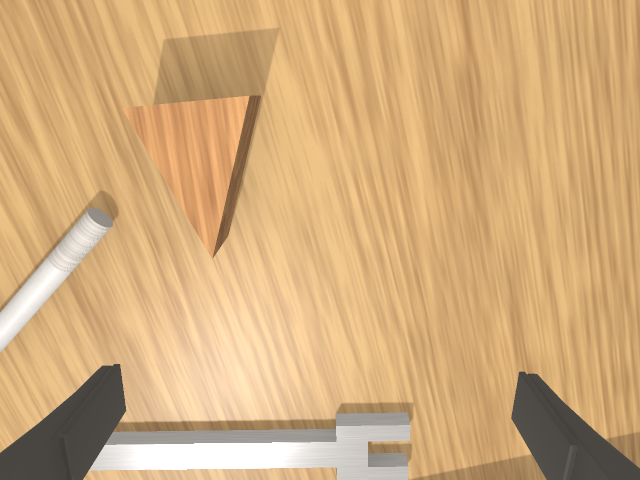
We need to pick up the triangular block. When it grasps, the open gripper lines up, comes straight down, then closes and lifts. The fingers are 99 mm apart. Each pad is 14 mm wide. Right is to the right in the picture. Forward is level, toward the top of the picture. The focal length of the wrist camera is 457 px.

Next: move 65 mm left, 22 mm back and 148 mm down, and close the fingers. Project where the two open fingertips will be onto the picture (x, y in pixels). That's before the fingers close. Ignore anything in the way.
(123, 262) and (295, 265)

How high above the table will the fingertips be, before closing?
22 mm

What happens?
The fingers miss it, and close on air.

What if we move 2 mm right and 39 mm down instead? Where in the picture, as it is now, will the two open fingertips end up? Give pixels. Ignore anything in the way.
(179, 316) and (475, 322)

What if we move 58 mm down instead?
(188, 292) and (452, 297)

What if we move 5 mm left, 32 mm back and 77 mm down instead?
(195, 343) and (423, 347)
